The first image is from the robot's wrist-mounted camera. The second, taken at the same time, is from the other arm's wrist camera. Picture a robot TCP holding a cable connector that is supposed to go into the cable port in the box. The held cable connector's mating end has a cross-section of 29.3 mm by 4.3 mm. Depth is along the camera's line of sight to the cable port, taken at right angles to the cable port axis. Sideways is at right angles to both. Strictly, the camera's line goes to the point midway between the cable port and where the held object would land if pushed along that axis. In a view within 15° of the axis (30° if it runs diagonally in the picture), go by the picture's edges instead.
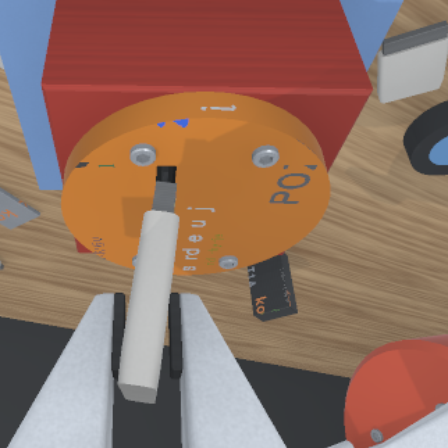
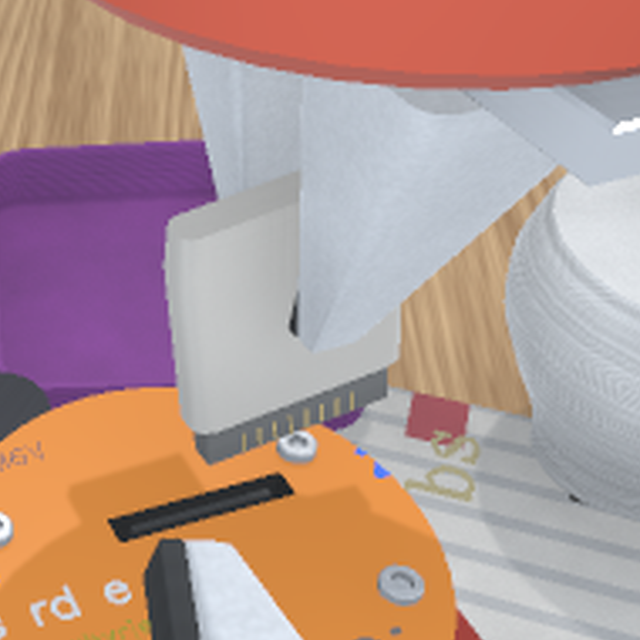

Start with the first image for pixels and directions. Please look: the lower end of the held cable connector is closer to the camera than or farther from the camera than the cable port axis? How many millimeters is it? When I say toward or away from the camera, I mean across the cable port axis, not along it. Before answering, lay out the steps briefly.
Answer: The first image: leading end at (164, 214), cable port at (163, 201)
The second image: leading end at (290, 424), cable port at (201, 506)
Let g be the gap along the axis, d the offset away from the first image's camera, and s the offset to the right in the first image
s ≈ 0.2 mm
In the first image it looks 3.0 mm out along the axis: 0.81 g + 0.59 d = 3.0
In the second image it looks 14.8 mm out along the axis: 0.65 g - 0.46 d - 0.6 s = 14.8
Solving: g = 13.5 mm, d = -13.4 mm
Final answer: Closer, 13.4 mm
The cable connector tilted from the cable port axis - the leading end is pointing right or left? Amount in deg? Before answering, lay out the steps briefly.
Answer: Leading end at (164, 214)
30 mm back along its center line: (146, 340)
If it were straight, that would be at (167, 336)
The difference has a component of 21.6 px left
At about 4.88 px/mm, that's 21.6 / 4.88 = 4.4 mm
Its back end leans asin(4.4 / 30) = 8° that way, so its leading end points right
Final answer: Right, 8°
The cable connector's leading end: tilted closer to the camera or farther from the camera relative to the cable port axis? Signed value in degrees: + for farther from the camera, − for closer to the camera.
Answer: -7
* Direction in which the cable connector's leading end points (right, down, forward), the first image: [0.14, -0.90, 0.41]
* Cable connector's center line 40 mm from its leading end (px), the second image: (282, 198)
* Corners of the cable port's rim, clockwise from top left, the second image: (106, 519), (280, 471), (296, 494), (119, 543)
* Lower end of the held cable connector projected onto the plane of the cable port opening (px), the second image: (276, 482)
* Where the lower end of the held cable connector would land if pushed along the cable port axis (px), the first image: (163, 170)
